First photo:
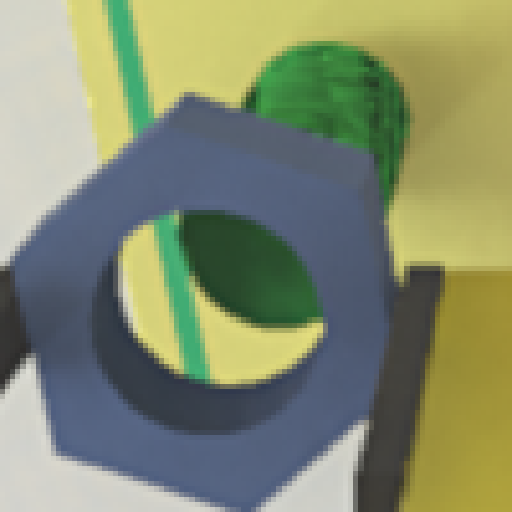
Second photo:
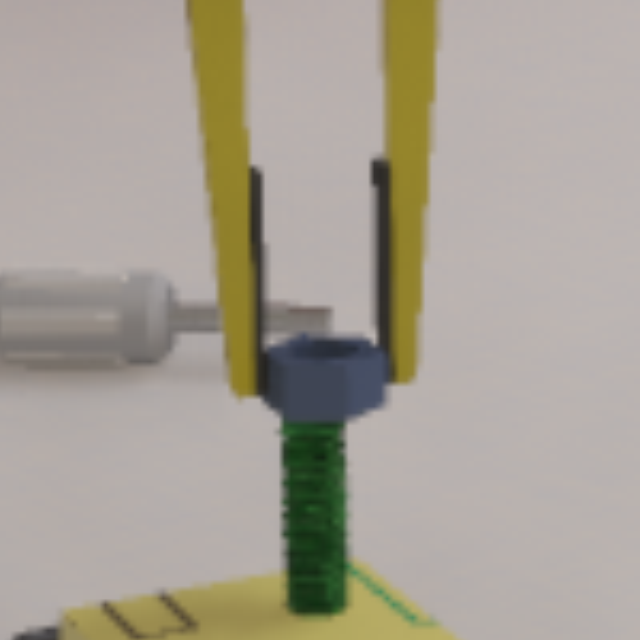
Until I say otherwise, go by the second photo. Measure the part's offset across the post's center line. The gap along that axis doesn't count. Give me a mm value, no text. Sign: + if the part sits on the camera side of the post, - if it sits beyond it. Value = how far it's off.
-2
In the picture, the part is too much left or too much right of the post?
Too much right
